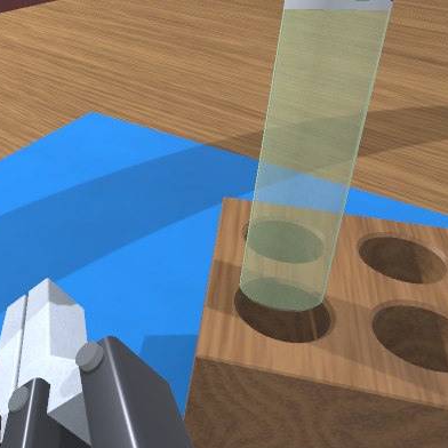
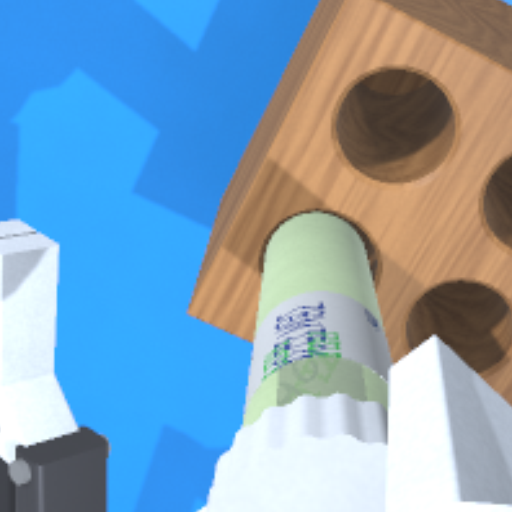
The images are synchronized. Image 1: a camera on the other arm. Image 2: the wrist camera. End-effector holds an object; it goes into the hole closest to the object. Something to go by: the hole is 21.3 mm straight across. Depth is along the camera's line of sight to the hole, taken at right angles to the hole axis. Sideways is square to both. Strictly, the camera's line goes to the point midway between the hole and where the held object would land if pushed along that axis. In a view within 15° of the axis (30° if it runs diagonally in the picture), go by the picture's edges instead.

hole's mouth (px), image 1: [284, 307]
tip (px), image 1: [279, 293]
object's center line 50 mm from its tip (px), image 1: [323, 71]
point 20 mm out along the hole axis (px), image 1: [305, 238]
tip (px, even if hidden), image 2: [316, 261]
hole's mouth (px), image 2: [320, 266]
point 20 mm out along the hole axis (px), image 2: [315, 314]
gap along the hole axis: 2.7 mm
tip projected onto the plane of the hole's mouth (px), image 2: [316, 255]
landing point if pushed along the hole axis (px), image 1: [277, 302]
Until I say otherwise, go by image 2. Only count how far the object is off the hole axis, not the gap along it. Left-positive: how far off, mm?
0.9 mm
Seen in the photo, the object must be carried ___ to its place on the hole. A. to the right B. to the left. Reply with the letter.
A
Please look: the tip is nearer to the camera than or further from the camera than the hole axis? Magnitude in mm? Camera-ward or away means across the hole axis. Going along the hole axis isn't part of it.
nearer, 2.1 mm
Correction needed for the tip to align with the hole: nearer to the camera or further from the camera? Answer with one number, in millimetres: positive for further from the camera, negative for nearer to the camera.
2.1
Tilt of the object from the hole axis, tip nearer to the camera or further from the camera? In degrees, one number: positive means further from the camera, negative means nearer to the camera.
12.6
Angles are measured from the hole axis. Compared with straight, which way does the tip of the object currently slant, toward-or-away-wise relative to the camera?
Away from the camera
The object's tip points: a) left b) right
a
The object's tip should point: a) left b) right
b
